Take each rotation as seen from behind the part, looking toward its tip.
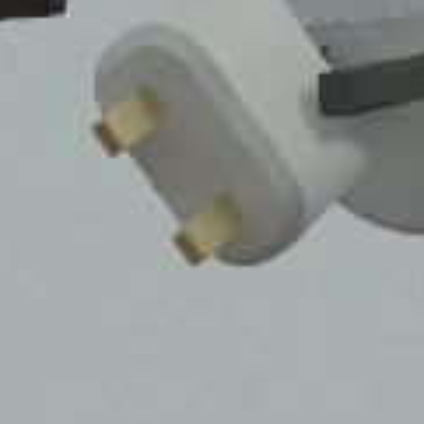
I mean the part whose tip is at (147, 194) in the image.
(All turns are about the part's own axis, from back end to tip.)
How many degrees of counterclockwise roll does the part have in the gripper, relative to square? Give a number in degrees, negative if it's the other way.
-27
